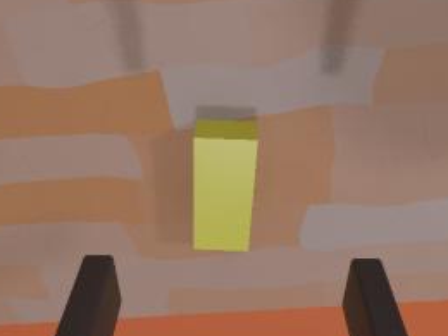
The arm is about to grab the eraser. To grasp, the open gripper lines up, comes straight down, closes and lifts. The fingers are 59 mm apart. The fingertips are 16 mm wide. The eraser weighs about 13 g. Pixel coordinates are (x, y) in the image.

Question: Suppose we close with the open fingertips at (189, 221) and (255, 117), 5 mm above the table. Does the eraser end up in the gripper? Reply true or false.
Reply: false
